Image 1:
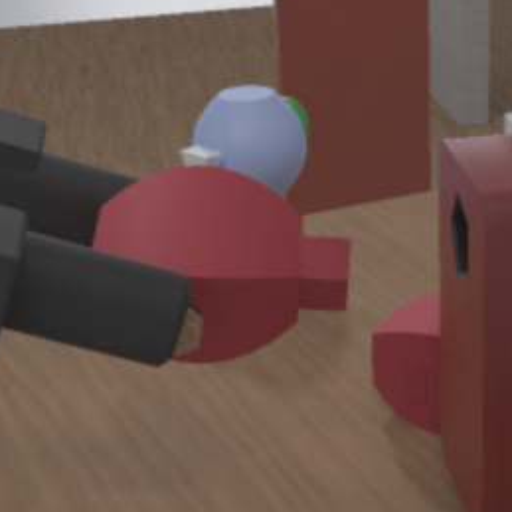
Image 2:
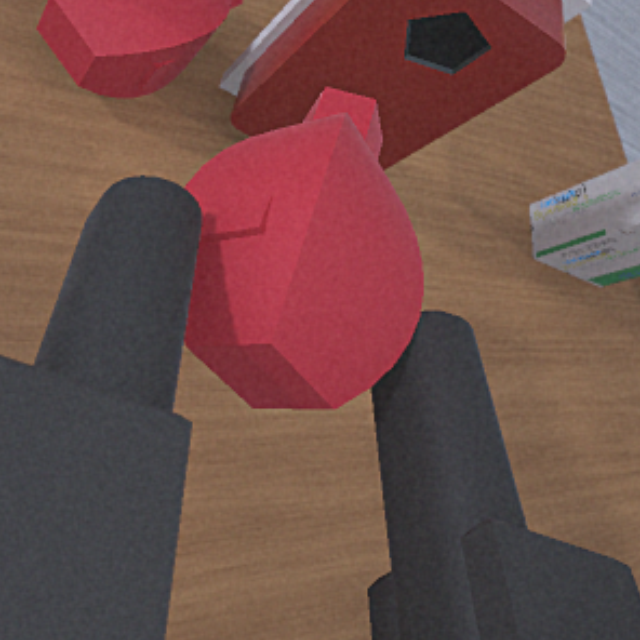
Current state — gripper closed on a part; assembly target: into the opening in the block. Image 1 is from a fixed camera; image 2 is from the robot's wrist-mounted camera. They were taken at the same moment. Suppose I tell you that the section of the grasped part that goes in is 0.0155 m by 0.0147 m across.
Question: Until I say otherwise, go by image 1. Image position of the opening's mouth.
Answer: (459, 238)
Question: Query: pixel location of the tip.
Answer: (348, 273)
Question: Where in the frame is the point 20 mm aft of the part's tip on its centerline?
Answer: (252, 267)
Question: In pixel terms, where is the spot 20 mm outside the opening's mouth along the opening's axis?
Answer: (359, 246)
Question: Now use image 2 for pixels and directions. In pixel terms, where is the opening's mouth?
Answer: (444, 43)
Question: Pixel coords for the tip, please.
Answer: (346, 117)
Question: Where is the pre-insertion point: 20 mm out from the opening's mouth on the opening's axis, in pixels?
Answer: (437, 121)
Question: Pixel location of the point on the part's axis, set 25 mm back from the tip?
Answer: (312, 219)
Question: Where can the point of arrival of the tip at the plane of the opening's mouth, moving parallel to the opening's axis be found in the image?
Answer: (361, 39)
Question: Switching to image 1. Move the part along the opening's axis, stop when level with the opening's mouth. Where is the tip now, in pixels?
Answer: (446, 264)
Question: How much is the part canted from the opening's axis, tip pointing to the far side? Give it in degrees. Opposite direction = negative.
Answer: -6.1
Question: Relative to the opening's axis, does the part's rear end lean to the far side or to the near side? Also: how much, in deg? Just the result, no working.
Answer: 6.1° to the far side
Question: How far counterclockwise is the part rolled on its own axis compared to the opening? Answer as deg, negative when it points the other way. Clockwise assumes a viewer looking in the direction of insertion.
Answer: -24.8
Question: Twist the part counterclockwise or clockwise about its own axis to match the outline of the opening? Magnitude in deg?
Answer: 24.8° counterclockwise
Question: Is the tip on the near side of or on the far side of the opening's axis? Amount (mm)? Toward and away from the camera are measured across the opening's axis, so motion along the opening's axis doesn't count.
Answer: 16.0 mm to the far side
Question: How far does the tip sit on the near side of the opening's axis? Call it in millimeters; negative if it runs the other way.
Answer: -16.0
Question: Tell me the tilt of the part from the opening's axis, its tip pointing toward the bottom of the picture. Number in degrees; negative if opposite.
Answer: 8.1
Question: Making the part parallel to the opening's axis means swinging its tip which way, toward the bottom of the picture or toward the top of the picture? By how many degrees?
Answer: 8.1° up
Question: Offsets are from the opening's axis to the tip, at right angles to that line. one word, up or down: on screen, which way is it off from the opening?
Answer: down
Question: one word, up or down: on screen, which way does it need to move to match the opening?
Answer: up
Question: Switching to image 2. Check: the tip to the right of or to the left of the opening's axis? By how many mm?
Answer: 16.7 mm left
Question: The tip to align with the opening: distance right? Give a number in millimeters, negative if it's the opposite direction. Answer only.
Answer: 16.7
